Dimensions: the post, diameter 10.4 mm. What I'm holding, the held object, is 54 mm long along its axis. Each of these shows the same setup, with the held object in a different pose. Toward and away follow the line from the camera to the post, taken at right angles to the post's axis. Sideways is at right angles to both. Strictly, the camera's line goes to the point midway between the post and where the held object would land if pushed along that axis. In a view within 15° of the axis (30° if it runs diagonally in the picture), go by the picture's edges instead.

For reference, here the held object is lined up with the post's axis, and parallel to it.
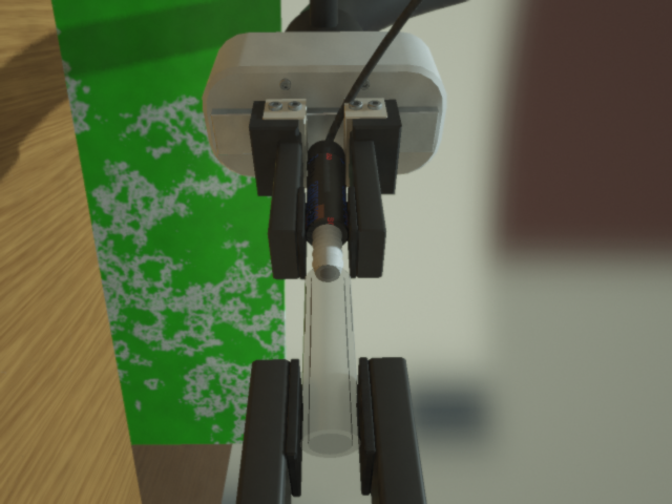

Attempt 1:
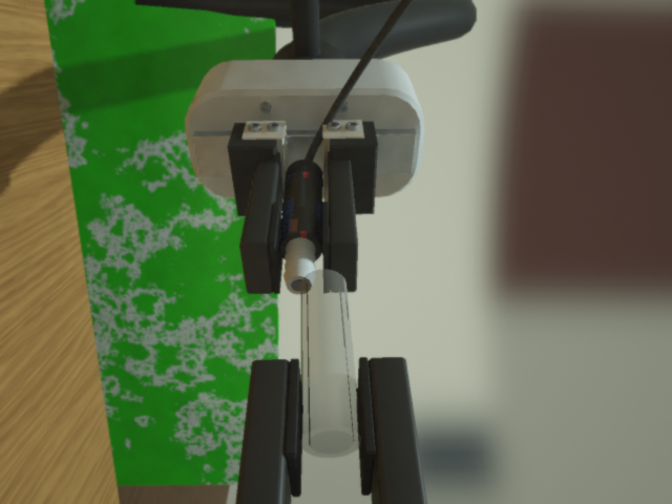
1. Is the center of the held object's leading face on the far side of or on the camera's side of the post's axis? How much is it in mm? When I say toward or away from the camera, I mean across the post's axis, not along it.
0.6 mm to the camera's side

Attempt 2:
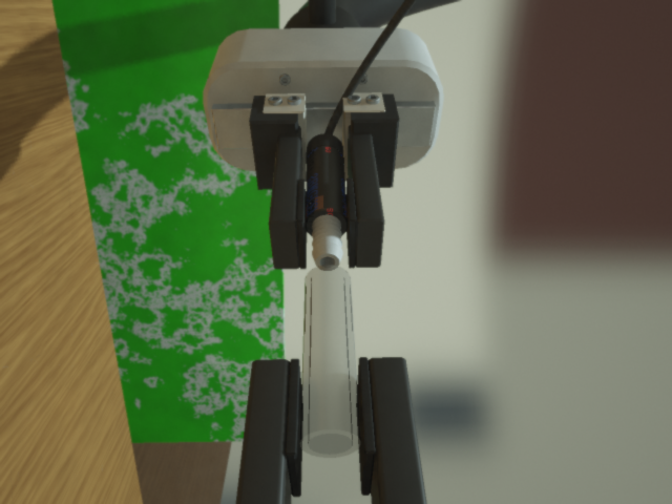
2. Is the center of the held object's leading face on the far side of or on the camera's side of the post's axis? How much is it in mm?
0.2 mm to the camera's side

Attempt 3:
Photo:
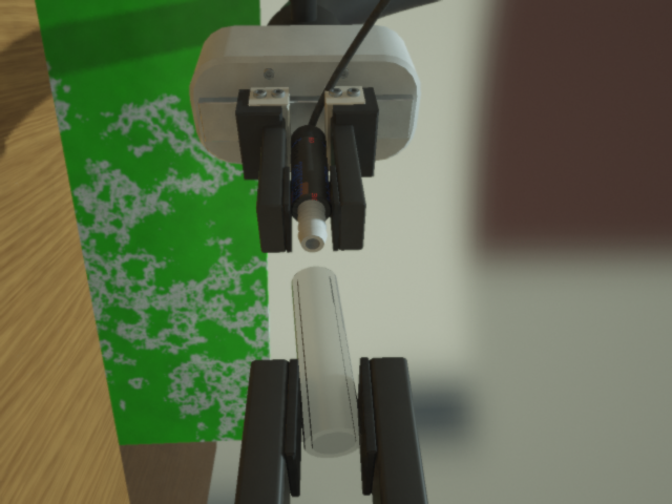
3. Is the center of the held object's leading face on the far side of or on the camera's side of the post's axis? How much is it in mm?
1.4 mm to the camera's side

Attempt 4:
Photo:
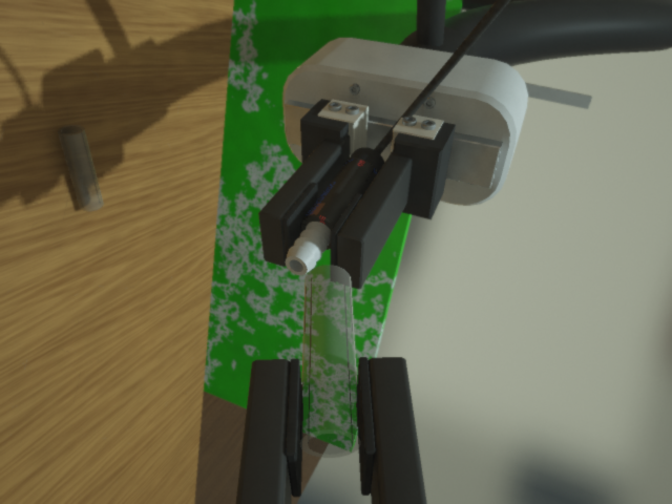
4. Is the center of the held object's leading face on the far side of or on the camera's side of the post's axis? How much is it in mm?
6.2 mm to the camera's side

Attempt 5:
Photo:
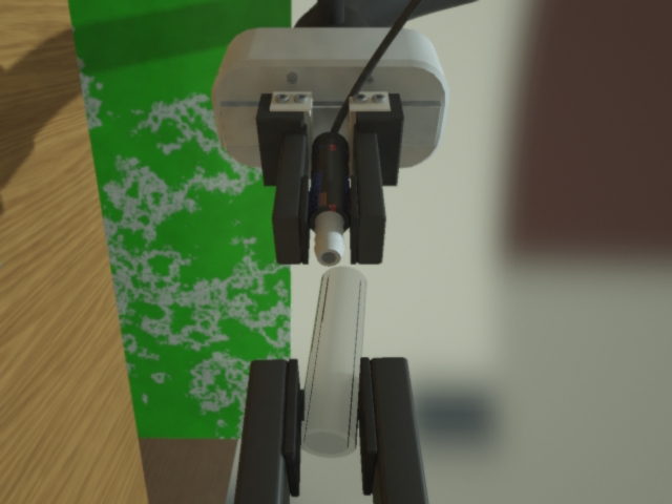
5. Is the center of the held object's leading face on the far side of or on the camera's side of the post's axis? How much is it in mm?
0.1 mm to the camera's side

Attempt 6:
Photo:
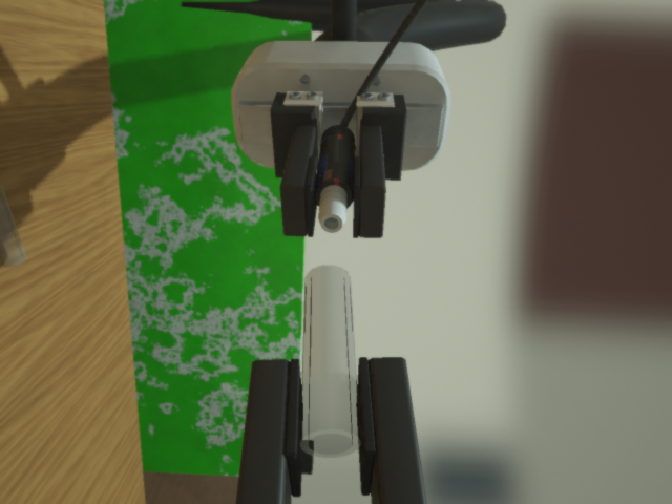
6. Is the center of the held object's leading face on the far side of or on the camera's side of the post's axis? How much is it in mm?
2.9 mm to the far side

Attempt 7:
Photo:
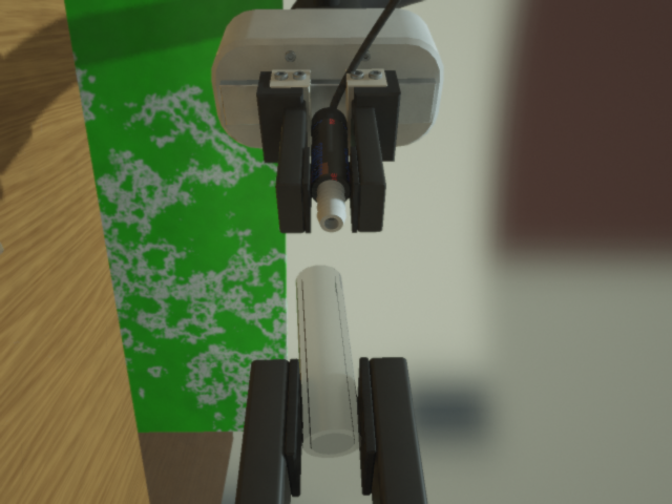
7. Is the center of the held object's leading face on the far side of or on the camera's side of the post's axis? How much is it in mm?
3.9 mm to the far side
